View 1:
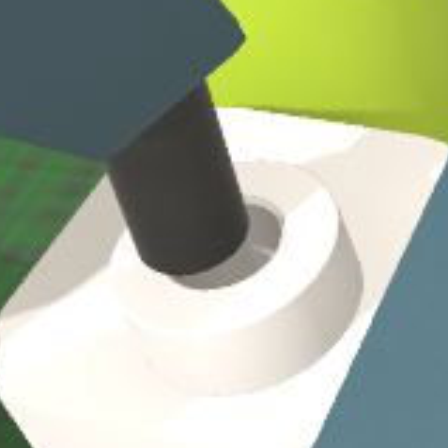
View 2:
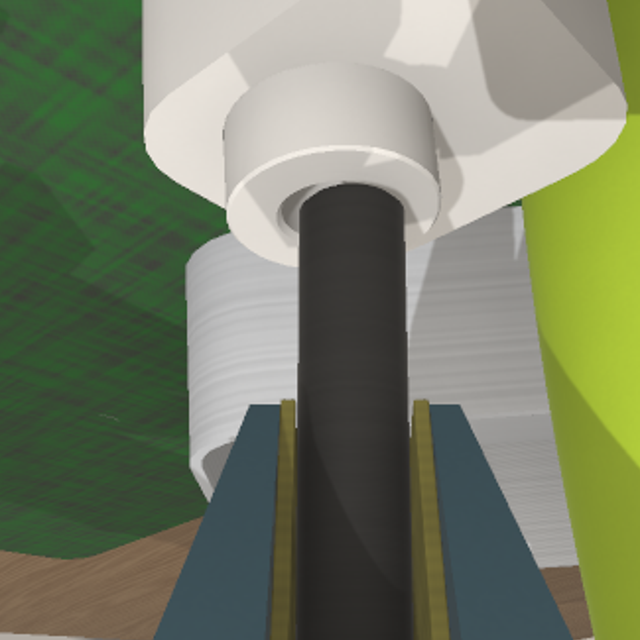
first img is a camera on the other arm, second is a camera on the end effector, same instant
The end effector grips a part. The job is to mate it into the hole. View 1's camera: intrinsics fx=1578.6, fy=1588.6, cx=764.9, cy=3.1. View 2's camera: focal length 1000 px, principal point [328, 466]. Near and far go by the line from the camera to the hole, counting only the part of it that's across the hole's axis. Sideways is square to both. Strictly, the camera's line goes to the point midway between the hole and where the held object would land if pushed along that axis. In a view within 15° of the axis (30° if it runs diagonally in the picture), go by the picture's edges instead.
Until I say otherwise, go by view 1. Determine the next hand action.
Tilt the part's tail end 4° to the left and 4° further from the camera, pivoting on its leading end. Shift the part 2.6 mm to the right and 1.9 mm nearer to the camera. Then guide it straight in.
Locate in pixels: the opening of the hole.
[224, 241]
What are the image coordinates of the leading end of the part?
[194, 237]
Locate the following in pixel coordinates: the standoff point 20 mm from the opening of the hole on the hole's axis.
[165, 115]
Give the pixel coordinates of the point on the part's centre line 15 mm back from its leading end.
[163, 145]
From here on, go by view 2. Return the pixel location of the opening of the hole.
[334, 215]
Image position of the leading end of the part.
[351, 207]
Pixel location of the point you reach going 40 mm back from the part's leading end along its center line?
[354, 544]
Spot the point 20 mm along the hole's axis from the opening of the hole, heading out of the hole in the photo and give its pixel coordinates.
[346, 368]
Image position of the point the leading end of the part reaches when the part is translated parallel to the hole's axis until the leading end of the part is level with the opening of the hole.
[351, 202]
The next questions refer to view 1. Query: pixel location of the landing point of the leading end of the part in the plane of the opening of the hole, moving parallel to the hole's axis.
[196, 241]
